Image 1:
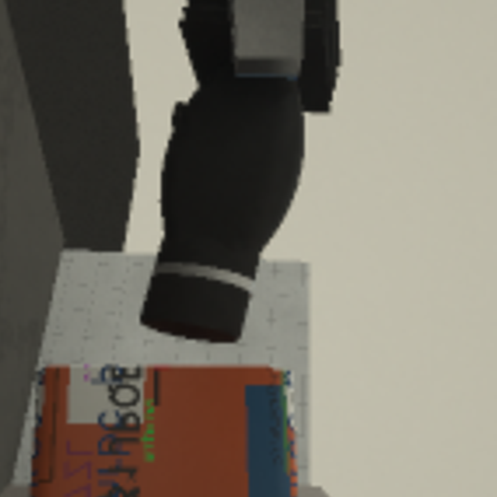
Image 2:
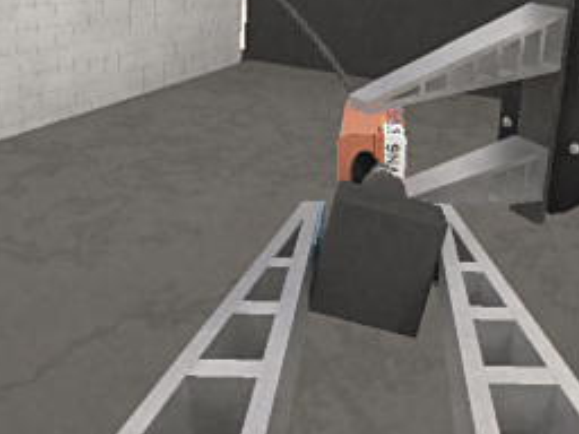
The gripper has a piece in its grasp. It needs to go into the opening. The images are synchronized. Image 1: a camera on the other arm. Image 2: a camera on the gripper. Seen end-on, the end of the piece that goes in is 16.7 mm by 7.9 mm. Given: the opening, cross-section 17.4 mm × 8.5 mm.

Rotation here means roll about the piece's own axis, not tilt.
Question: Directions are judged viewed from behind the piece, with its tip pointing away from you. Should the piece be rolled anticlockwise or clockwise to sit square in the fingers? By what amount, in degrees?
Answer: Anticlockwise, 14 degrees
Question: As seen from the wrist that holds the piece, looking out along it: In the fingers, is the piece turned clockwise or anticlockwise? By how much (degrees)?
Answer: Clockwise, 14 degrees
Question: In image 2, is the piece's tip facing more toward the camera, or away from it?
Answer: Away
